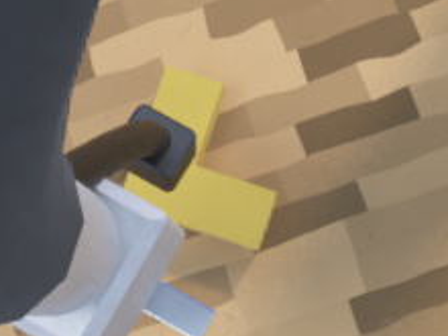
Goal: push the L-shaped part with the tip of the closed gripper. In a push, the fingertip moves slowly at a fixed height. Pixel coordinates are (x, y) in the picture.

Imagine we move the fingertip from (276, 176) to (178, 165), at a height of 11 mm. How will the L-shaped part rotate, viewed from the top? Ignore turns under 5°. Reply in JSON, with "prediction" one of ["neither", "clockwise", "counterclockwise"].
{"prediction": "neither"}
